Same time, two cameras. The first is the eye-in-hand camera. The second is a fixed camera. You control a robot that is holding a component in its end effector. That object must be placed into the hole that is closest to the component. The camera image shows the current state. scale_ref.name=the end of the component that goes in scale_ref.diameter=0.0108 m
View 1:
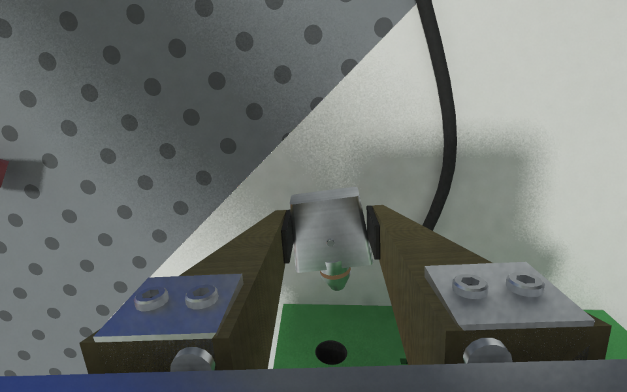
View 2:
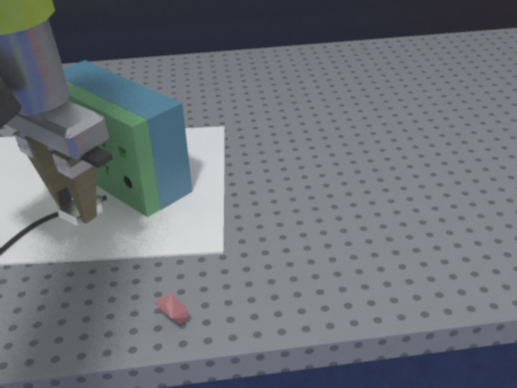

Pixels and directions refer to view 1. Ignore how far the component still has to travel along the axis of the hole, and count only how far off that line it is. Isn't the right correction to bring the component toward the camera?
Yes
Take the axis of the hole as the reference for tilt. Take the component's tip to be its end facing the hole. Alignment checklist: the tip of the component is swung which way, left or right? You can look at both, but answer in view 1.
right
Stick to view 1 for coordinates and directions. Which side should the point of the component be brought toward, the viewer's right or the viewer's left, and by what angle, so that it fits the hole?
The viewer's left, 8.5°
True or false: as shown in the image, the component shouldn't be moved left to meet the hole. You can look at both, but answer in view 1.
False
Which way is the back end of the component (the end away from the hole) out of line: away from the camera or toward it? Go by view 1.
Toward it
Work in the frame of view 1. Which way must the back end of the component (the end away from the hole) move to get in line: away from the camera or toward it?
Away from the camera
